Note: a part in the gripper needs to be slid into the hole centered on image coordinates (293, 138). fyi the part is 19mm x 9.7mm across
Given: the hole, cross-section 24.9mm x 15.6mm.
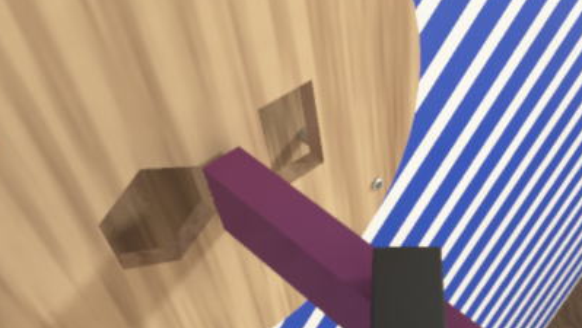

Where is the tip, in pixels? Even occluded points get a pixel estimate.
[229, 187]
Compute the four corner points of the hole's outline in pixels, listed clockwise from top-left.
[257, 109], [311, 79], [324, 162], [277, 192]
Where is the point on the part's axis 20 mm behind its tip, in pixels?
[286, 233]
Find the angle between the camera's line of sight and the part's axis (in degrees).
47°
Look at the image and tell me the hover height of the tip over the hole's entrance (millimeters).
2 mm
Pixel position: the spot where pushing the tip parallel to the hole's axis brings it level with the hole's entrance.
[224, 183]
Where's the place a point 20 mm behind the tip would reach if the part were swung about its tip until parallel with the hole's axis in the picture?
[286, 233]
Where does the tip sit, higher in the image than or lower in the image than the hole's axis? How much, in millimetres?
lower, 18 mm
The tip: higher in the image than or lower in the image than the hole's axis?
lower
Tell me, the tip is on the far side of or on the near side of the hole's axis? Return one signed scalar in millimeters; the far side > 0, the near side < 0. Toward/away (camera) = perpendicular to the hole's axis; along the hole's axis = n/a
-9
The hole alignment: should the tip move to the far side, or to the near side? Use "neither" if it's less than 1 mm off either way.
far side
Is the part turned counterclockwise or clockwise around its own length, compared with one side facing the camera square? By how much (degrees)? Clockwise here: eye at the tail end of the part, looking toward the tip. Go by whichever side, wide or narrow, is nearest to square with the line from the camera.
clockwise, 25°
